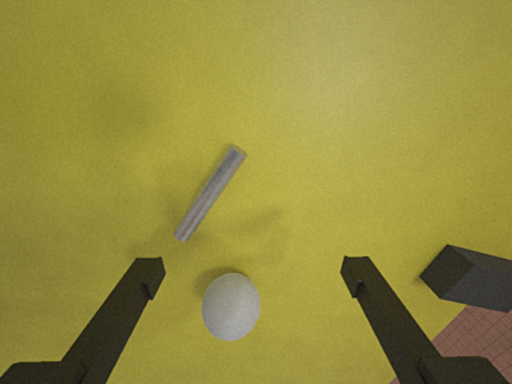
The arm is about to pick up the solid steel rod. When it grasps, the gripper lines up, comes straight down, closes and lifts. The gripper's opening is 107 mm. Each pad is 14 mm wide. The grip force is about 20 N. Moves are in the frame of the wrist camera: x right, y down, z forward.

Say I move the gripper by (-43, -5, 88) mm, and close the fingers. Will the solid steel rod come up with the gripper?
Yes.
